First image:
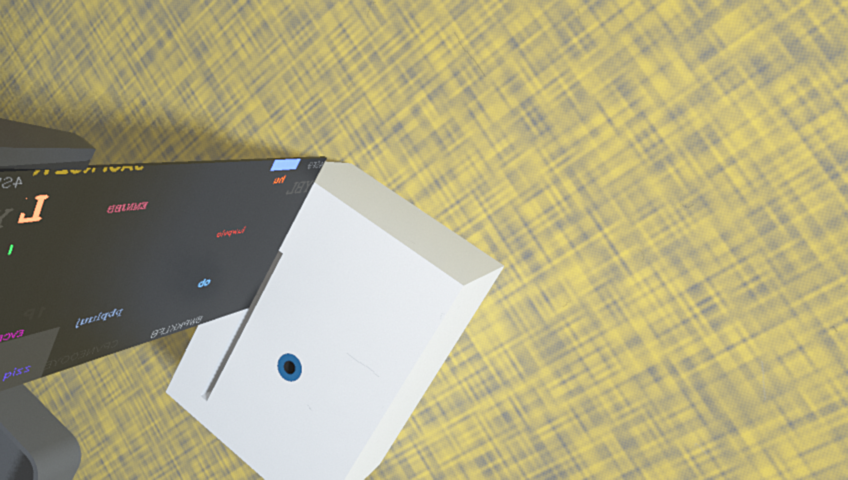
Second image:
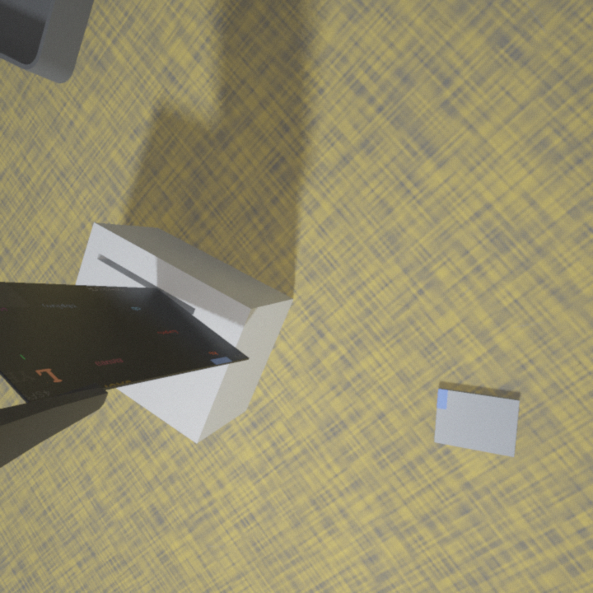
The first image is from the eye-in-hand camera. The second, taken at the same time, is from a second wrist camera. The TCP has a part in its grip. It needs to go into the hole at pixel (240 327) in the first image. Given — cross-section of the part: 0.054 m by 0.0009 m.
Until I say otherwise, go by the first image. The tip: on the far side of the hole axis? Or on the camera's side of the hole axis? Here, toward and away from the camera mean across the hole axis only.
camera's side
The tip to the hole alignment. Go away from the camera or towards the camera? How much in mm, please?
25.3 mm away
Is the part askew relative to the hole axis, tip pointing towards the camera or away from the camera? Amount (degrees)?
6.6 degrees towards
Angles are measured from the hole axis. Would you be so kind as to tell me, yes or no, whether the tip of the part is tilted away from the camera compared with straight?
No
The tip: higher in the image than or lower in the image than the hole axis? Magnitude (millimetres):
22.9 mm higher
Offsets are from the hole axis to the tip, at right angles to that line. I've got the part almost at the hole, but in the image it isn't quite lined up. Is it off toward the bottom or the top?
top
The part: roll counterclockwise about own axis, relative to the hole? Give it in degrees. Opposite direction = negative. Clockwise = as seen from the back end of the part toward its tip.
-3.8
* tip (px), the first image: (285, 236)
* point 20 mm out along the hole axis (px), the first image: (194, 342)
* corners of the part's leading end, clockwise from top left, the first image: (323, 160), (325, 162), (251, 304), (249, 302)
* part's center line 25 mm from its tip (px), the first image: (220, 249)
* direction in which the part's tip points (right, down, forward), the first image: [0.45, -0.14, 0.88]
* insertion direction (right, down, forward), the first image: [0.36, -0.08, 0.93]
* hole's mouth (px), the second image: (144, 282)
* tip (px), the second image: (200, 321)
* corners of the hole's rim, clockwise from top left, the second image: (98, 252), (195, 308), (193, 314), (97, 258)
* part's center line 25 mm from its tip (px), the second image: (155, 324)
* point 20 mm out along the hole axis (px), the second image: (108, 285)
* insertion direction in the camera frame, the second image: [0.36, -0.08, 0.93]
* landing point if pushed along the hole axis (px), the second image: (204, 320)
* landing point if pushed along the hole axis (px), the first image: (291, 235)
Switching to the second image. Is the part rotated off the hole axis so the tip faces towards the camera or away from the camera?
towards
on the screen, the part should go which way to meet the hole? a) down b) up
b
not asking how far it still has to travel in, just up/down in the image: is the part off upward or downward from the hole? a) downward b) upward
a
